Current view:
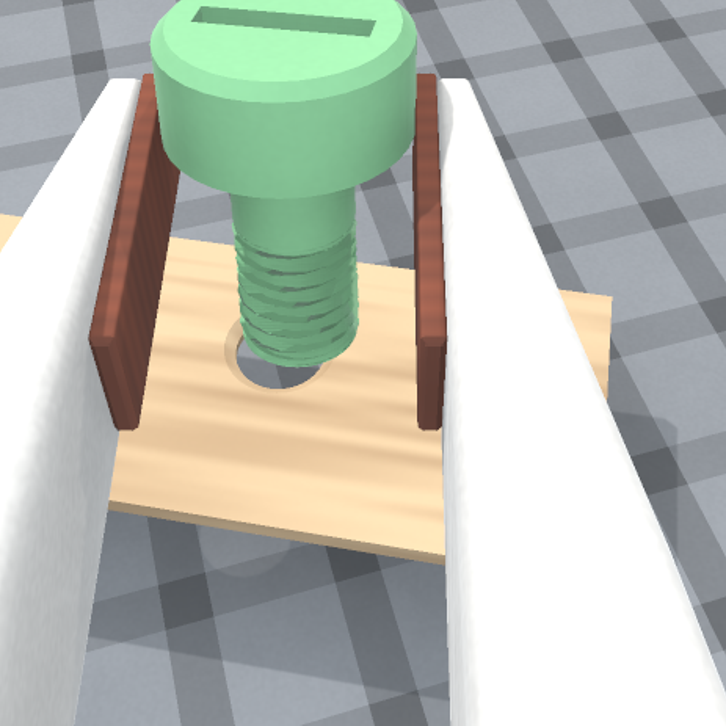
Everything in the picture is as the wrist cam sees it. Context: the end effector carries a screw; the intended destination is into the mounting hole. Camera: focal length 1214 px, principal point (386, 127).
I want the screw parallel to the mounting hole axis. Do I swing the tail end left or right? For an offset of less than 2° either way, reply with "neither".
neither

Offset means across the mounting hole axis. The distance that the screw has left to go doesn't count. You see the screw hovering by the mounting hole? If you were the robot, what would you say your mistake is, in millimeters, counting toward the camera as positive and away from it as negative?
+27.4 mm

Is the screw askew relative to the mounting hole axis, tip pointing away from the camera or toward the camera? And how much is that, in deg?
10.9° toward

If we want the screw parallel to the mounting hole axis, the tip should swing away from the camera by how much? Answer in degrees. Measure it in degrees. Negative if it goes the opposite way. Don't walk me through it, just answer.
10.9

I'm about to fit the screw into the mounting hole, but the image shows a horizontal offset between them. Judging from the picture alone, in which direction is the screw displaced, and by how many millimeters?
Right, 2.5 mm.

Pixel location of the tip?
(300, 329)

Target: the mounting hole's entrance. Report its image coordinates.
(280, 345)

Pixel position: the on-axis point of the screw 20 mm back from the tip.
(291, 166)

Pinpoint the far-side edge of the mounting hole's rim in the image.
(277, 309)

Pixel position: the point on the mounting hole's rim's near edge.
(283, 383)

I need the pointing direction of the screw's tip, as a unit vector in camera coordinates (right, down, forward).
[0.00, 0.84, 0.54]

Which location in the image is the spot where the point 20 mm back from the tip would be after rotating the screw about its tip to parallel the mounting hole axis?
(290, 193)

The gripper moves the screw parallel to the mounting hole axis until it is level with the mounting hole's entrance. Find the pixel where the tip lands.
(315, 524)

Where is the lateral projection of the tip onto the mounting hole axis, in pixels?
(260, 143)

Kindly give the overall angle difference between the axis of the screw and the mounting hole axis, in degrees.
11.0
